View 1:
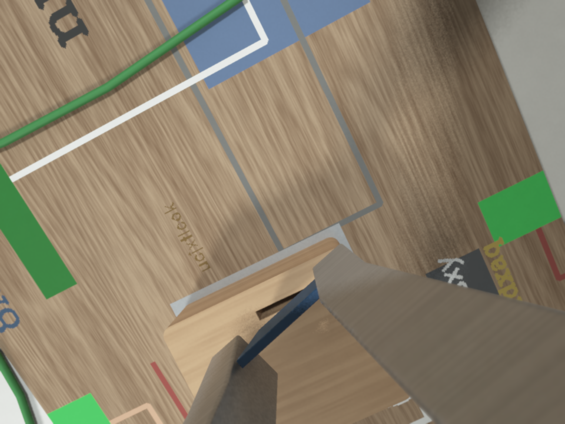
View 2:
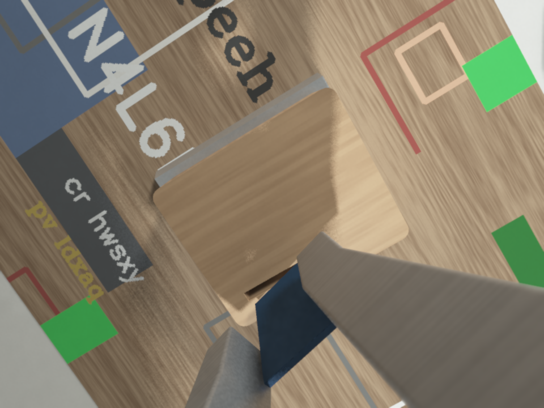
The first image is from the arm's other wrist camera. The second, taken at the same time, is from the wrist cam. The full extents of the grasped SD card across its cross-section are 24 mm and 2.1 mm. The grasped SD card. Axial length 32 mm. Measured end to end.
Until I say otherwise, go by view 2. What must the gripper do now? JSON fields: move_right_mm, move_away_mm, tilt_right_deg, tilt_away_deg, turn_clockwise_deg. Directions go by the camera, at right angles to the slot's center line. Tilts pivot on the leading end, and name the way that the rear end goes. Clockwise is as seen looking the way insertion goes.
{"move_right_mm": -1.0, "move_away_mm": 0.9, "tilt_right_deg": -3, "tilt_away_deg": -9, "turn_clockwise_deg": 17}
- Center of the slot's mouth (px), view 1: (294, 298)
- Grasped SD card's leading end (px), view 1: (291, 305)
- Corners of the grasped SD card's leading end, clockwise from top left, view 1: (258, 329), (319, 274), (323, 280), (263, 335)
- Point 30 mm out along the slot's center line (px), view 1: (293, 337)
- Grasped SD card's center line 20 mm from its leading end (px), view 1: (284, 317)
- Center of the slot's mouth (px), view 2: (280, 278)
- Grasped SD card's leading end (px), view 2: (284, 279)
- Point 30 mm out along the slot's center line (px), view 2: (286, 328)
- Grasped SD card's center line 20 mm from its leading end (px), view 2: (294, 321)
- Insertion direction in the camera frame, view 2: [-0.03, -0.22, 0.97]
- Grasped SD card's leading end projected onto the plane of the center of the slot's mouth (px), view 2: (283, 275)
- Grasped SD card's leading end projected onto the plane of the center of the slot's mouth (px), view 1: (291, 301)
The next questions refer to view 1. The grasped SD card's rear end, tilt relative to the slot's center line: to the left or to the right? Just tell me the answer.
Left
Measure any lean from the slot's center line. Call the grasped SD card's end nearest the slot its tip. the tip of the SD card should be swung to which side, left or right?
left
